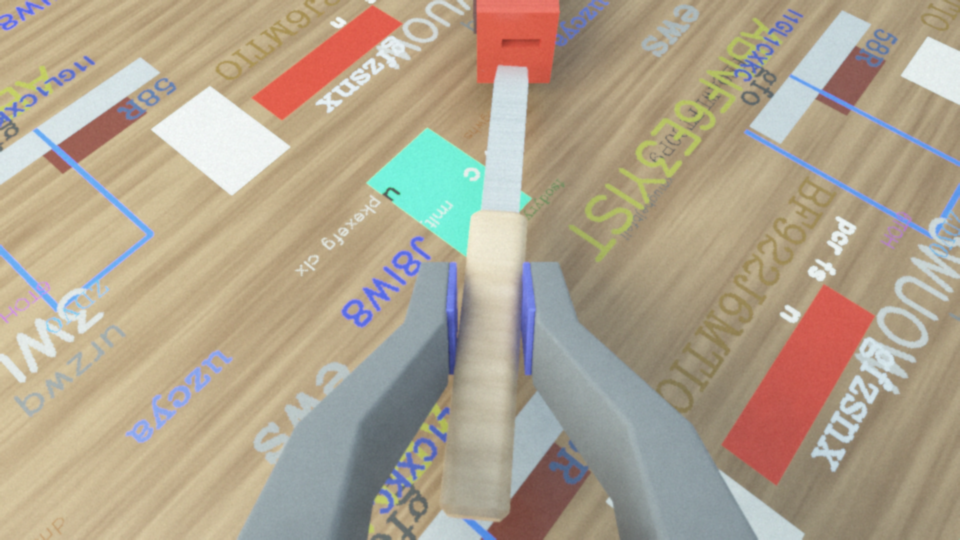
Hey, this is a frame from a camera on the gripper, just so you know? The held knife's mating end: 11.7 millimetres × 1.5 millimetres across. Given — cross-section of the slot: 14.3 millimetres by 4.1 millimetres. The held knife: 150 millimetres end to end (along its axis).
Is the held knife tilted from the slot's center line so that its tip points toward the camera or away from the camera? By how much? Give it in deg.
away, 1°
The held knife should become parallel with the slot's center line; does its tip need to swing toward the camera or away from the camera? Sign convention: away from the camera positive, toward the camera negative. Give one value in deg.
-1
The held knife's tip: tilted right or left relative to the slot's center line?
right
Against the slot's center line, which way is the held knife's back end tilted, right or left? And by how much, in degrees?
left, 5°
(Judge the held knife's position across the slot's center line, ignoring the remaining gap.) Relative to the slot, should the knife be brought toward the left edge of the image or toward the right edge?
It should be brought toward the right edge.
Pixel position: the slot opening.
(521, 43)
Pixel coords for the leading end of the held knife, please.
(512, 67)
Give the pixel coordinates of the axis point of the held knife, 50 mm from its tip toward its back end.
(502, 182)
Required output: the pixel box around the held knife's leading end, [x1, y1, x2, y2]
[498, 65, 527, 68]
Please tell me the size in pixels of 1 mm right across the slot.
2.7
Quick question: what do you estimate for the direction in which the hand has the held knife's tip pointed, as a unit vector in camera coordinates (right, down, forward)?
[0.09, -0.89, 0.46]
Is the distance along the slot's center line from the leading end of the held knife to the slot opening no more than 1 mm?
no
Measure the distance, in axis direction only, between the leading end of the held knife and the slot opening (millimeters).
12.3 mm
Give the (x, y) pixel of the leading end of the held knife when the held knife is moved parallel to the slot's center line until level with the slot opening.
(511, 42)
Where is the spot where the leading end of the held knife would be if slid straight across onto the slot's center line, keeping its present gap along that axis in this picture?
(522, 68)
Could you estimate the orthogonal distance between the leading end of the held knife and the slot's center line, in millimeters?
3.5 mm
